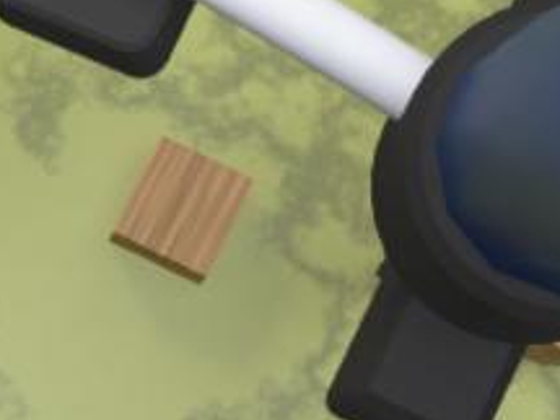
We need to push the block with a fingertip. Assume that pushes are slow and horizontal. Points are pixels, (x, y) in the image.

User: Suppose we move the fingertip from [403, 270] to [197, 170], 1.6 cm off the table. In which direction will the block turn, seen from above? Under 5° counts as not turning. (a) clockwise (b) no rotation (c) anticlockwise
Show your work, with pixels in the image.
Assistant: In the image, it goes mostly left.
The center of mass is at [180, 210].
The push's line passes above the center of mass.
Pushing left, above the center of mass, turns it counterclockwise.
Answer: c
